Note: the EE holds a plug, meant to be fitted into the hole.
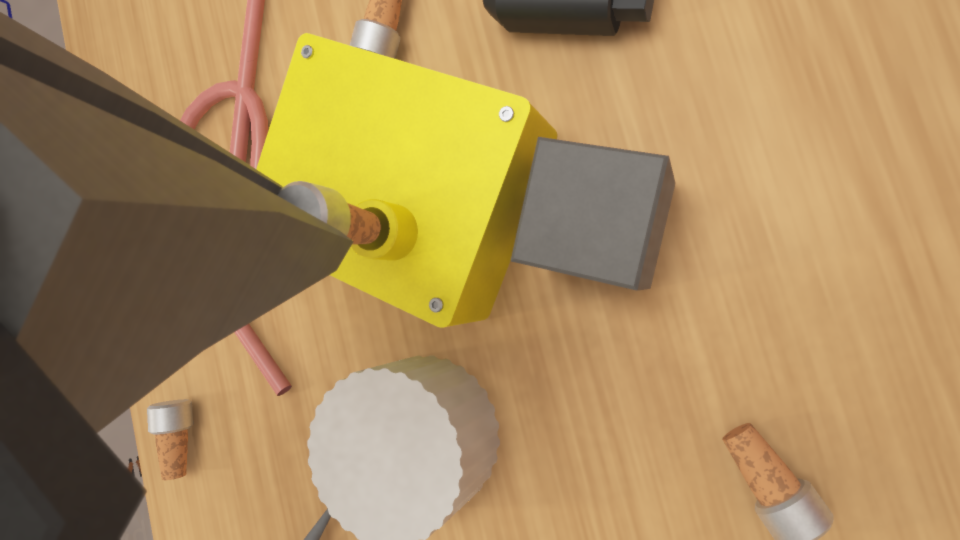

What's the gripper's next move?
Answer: It's lined up and straight, so slide it straight in.
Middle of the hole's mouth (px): [370, 228]
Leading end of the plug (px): [366, 227]
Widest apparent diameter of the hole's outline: 44 px
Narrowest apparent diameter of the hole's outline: 37 px
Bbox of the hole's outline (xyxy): [351, 207, 389, 250]
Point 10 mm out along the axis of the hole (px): [348, 225]
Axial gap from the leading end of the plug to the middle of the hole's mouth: 1.8 mm
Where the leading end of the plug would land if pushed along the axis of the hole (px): [370, 228]
